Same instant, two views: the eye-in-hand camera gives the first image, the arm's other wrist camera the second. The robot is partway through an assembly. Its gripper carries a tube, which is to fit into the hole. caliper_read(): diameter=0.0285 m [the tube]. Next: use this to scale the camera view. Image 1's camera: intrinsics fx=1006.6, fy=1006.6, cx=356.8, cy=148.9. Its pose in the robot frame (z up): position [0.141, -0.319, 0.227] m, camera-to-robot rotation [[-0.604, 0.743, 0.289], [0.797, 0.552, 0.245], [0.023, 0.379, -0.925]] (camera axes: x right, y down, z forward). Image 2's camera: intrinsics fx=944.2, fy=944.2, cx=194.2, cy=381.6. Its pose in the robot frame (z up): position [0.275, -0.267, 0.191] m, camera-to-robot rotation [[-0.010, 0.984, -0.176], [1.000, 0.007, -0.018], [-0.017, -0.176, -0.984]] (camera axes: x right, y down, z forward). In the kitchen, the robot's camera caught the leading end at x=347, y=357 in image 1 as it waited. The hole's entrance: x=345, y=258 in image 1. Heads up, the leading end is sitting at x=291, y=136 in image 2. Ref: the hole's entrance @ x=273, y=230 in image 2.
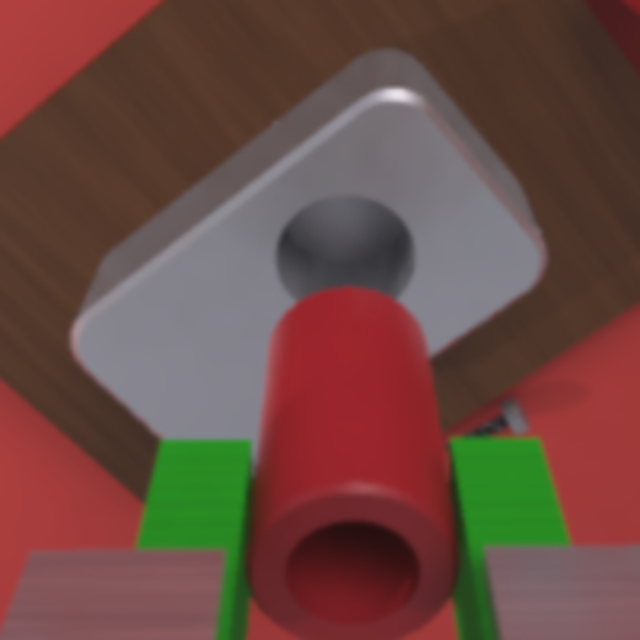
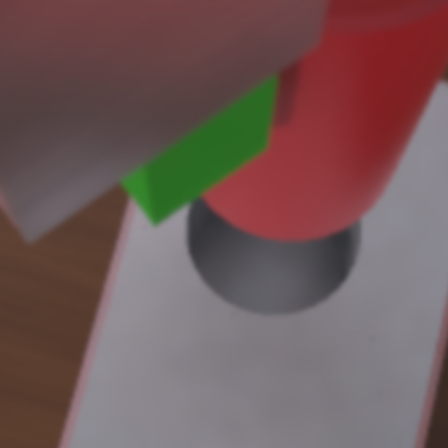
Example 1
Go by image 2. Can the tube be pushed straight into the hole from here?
Yes. It's lined up and straight, so guide it straight in.
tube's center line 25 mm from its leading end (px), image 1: x=350, y=449
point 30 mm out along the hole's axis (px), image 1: x=347, y=337
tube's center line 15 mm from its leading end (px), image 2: x=301, y=80
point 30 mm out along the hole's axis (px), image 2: x=287, y=157
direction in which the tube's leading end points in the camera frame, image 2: [0.02, 0.18, 0.98]
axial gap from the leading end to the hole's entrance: 36.6 mm
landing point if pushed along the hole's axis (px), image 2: x=272, y=230
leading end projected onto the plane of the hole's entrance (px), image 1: x=345, y=258
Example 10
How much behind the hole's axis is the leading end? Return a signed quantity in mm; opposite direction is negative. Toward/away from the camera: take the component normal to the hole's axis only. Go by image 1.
-0.1
